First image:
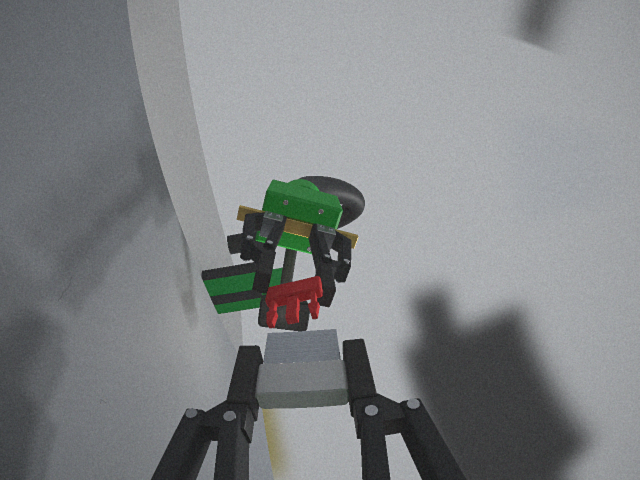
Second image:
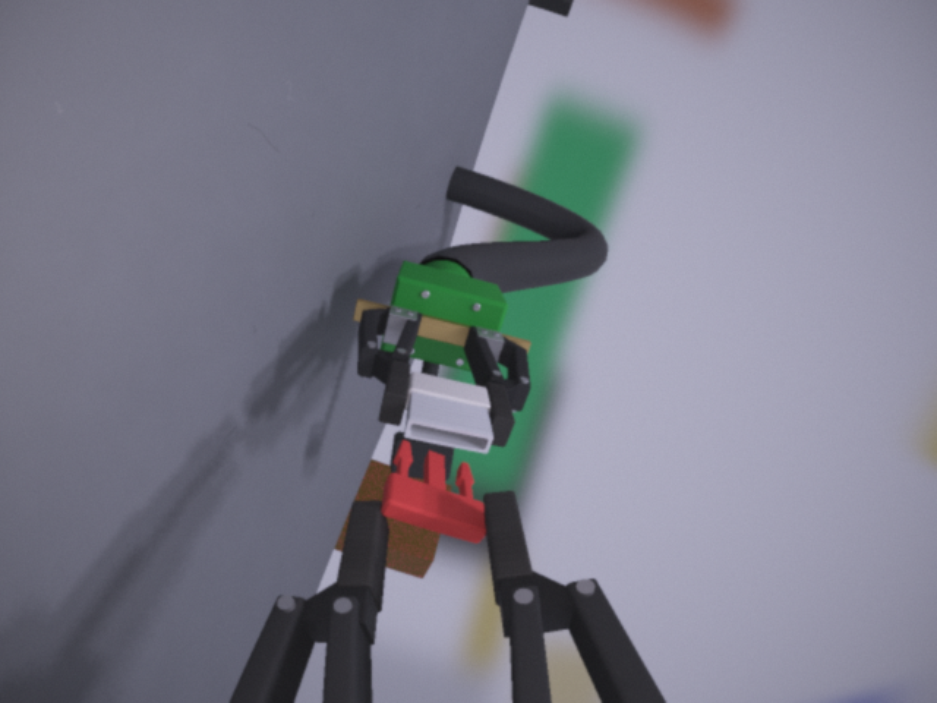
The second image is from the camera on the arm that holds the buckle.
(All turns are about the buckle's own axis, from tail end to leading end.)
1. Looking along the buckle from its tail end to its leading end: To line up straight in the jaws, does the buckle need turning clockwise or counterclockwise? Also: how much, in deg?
Counterclockwise, 30 degrees
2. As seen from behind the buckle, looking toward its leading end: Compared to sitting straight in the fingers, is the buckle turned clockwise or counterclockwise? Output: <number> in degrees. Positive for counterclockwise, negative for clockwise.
-30
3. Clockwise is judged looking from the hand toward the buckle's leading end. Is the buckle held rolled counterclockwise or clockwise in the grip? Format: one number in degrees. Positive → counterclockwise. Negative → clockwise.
-30
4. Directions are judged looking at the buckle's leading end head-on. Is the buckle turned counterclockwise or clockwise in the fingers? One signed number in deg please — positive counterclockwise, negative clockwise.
30
